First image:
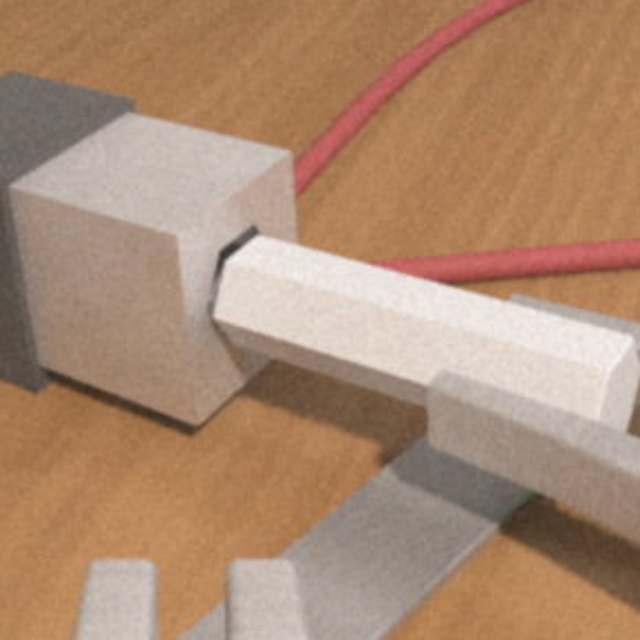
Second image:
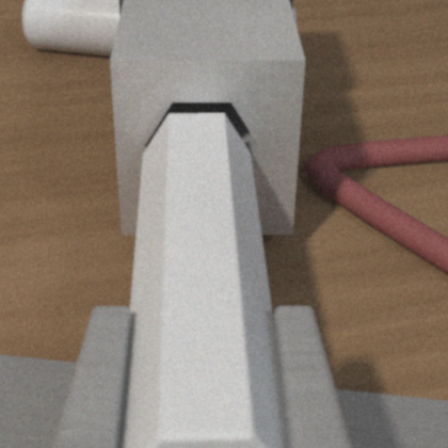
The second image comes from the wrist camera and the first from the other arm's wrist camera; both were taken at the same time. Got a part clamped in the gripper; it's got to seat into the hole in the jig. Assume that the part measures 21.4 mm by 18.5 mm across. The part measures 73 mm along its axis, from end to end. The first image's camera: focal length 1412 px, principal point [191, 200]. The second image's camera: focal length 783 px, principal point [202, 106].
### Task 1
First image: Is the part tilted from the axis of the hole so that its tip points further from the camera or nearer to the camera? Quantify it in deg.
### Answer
1° nearer
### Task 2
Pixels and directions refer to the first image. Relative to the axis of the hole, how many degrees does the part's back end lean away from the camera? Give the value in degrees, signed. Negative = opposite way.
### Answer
1
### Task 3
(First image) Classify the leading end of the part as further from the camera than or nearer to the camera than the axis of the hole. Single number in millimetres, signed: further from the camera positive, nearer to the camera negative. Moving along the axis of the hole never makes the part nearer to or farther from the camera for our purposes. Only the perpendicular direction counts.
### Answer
-0.4
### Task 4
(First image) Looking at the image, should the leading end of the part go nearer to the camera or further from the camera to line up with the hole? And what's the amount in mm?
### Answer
0.4 mm further
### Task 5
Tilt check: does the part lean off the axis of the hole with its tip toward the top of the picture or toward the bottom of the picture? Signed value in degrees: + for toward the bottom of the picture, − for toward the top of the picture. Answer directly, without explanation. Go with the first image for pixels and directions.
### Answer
1
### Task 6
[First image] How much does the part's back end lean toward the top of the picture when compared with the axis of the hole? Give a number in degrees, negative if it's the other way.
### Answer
1
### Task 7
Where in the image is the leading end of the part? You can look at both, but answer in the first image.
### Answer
[243, 289]
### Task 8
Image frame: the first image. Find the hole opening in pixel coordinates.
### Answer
[241, 282]
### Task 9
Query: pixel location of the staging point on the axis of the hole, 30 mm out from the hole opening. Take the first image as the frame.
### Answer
[378, 324]
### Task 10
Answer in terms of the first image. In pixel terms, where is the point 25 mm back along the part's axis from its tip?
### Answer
[358, 323]
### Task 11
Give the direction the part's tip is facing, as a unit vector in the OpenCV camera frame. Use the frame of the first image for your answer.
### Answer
[-0.81, -0.21, 0.55]
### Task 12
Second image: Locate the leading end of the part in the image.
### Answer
[196, 152]
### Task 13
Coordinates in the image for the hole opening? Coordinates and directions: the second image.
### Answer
[201, 145]
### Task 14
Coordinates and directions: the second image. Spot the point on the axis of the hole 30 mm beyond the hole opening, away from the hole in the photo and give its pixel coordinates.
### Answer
[202, 242]
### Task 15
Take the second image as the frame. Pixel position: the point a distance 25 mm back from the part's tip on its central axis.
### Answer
[198, 231]
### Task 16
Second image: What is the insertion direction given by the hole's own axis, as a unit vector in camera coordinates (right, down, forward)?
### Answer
[0.00, -0.49, 0.87]
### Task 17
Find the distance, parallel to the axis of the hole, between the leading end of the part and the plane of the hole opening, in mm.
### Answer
1.2 mm
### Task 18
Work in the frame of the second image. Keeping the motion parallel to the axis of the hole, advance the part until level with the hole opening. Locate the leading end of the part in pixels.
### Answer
[196, 148]
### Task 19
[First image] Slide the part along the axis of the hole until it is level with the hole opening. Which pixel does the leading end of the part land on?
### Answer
[238, 287]
